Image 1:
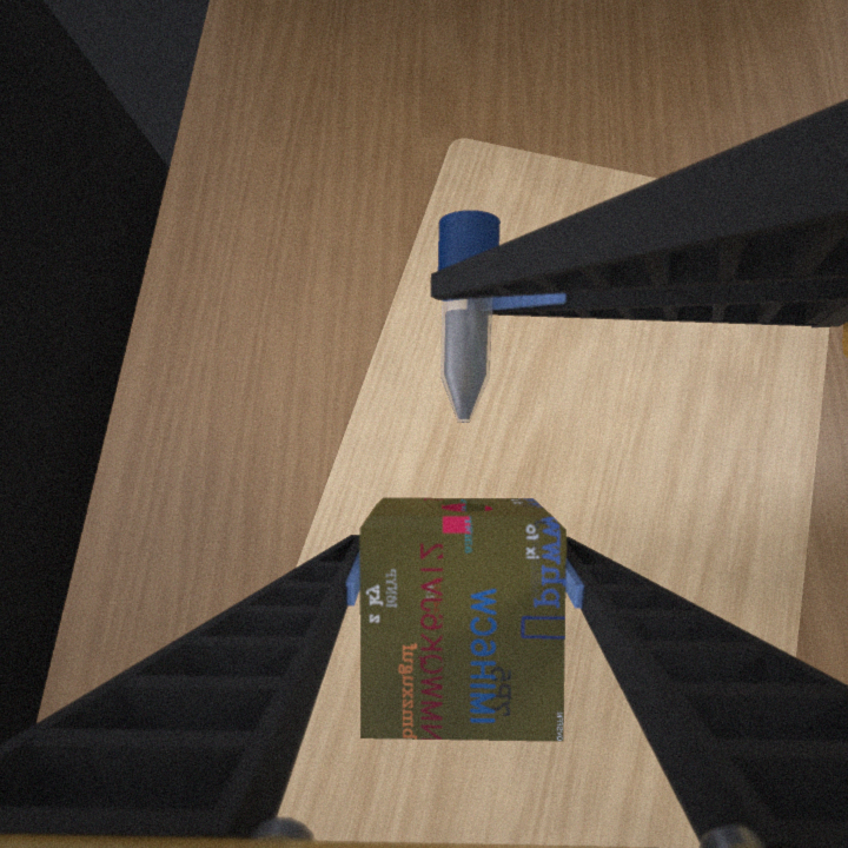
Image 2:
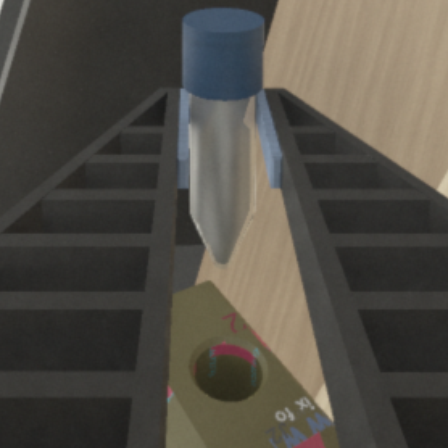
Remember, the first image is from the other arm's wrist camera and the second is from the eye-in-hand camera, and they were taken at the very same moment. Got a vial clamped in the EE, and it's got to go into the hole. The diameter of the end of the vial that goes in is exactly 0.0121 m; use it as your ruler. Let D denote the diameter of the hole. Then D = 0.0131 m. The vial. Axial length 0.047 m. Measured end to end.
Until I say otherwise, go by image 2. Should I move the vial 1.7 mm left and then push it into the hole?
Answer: Not yet. That move goes the wrong way. Tilt the vial's rear end 2° away from the camera, pivoting on its tip. Shift the vial 1.7 mm right. Then guide it straight in.
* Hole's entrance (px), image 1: (467, 505)
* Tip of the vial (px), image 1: (463, 422)
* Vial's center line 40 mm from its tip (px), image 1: (468, 254)
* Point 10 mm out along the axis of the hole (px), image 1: (467, 465)
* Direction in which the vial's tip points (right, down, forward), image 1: [-0.02, 1.00, 0.07]
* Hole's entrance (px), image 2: (228, 366)
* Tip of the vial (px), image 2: (222, 263)
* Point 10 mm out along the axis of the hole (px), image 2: (229, 317)
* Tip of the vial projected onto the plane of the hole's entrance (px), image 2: (219, 365)
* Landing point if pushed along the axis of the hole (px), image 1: (463, 506)

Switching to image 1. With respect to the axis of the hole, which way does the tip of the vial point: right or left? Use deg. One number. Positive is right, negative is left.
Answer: -1
